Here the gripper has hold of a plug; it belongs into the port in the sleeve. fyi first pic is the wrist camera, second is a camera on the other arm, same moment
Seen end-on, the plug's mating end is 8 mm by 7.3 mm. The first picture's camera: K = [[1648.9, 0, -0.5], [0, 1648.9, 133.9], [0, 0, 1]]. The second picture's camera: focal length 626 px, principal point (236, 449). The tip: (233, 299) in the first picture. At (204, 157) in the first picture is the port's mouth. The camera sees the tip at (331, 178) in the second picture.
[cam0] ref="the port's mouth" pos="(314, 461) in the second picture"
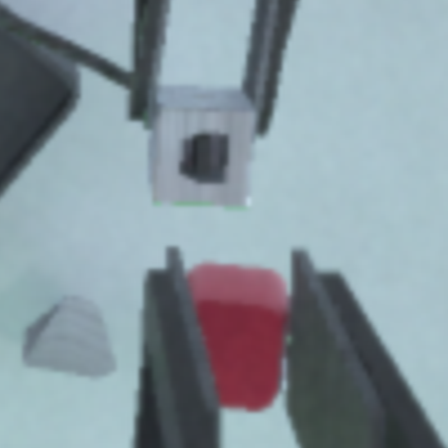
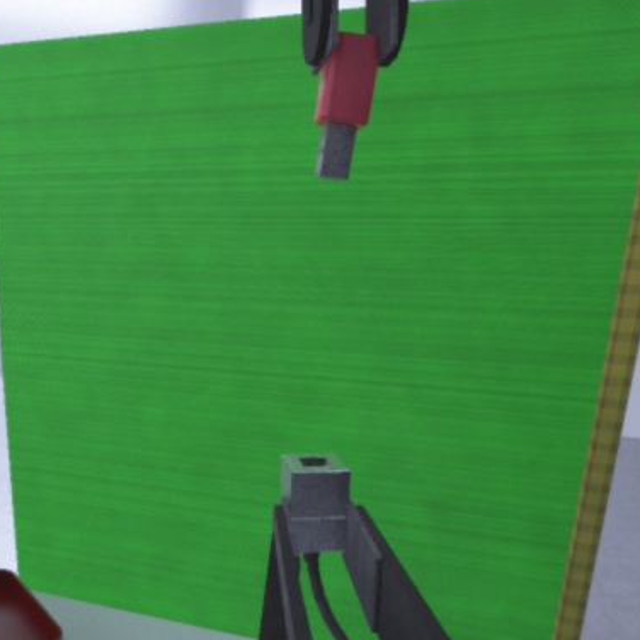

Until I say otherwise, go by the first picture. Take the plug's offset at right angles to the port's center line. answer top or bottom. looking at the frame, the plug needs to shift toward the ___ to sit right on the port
top
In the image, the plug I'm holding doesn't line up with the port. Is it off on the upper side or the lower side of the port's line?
lower
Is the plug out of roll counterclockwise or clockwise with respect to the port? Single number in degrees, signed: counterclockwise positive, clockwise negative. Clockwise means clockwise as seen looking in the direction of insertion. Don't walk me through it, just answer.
-2
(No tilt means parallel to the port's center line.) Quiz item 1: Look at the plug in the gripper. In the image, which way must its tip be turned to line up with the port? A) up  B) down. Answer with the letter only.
A
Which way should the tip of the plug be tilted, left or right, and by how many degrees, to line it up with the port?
Left, 6 degrees
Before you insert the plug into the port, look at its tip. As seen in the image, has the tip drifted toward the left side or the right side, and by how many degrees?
The right side, 6 degrees
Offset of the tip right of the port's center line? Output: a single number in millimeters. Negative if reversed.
-2.2
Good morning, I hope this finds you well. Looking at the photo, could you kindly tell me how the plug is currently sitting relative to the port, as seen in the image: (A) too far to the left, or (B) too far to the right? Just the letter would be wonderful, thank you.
A
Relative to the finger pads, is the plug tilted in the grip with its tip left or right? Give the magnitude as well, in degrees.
right, 8 deg
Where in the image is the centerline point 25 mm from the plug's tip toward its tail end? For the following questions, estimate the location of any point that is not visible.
(231, 345)
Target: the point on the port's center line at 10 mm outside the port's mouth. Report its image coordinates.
(209, 170)
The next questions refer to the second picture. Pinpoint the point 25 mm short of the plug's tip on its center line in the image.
(350, 64)
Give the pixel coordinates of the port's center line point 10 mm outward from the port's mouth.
(316, 426)
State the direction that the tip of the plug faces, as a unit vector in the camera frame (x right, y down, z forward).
[-0.12, 0.93, 0.35]
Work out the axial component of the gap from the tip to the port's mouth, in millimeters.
73.2 mm
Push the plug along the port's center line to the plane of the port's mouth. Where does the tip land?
(320, 458)
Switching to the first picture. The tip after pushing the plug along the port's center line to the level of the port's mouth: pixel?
(190, 173)
